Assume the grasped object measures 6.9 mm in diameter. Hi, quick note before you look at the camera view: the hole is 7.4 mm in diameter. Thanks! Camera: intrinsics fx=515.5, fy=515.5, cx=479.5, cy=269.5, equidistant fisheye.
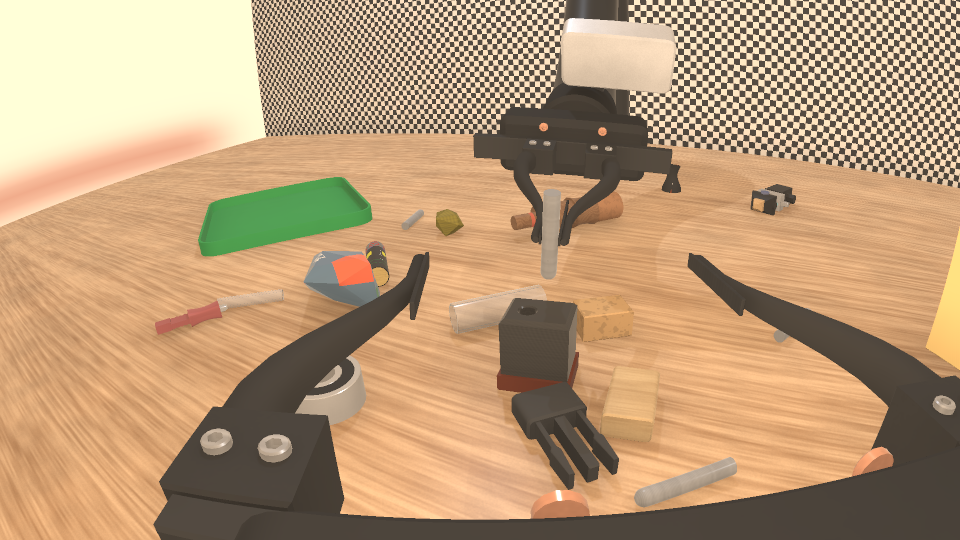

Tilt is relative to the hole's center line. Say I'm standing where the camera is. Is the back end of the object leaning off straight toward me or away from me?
Toward
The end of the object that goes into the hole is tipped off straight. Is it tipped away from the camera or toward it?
away
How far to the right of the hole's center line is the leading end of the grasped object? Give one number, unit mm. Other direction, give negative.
9
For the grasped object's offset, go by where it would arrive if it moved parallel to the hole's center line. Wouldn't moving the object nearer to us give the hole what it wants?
Yes
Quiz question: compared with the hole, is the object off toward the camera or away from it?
Away from it
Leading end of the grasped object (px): [548, 278]
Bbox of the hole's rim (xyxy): [518, 306, 536, 314]
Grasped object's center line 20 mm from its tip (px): [550, 237]
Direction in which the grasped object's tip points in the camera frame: [0.03, 0.83, 0.55]
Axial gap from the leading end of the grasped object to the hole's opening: 10 mm
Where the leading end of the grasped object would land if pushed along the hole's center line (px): [548, 299]
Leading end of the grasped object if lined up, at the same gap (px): [527, 288]
